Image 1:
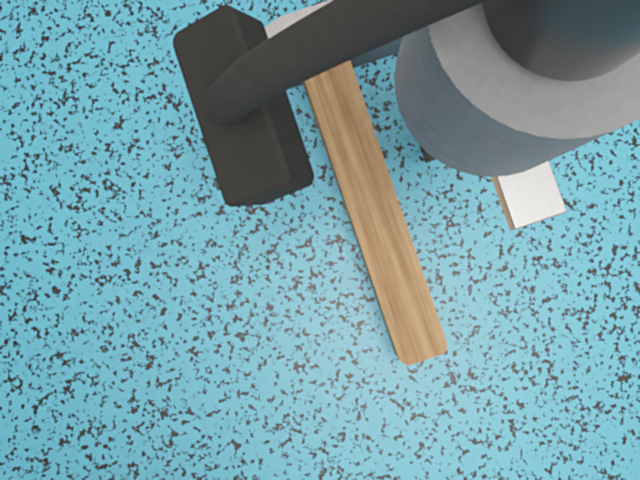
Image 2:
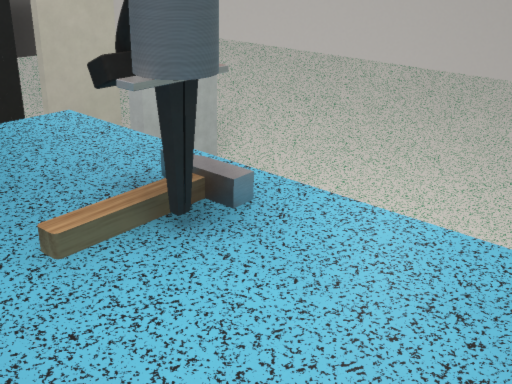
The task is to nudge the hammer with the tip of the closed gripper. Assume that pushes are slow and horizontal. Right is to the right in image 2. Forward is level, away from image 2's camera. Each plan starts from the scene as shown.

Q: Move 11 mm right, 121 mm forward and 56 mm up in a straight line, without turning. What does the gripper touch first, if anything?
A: Nothing

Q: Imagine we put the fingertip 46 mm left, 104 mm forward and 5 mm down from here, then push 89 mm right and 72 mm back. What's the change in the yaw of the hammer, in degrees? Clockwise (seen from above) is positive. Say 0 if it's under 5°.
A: -41

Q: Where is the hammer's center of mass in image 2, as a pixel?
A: (202, 180)

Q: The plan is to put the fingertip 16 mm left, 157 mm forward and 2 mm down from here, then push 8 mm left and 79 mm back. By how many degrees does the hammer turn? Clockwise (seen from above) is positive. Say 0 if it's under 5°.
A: -36

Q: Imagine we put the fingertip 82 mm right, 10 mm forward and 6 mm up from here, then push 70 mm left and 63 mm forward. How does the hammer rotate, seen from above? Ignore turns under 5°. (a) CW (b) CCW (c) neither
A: c

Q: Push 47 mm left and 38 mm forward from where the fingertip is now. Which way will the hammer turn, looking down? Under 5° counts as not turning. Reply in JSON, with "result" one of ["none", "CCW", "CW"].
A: {"result": "CW"}

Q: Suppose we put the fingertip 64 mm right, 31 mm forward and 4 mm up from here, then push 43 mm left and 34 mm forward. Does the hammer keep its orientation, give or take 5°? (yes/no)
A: yes

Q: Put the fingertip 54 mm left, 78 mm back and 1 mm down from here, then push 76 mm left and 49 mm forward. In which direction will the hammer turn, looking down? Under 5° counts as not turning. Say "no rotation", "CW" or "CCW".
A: CW

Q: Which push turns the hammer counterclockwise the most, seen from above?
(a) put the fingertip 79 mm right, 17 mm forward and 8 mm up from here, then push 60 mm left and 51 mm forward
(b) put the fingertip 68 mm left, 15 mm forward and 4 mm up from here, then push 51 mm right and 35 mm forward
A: (b)
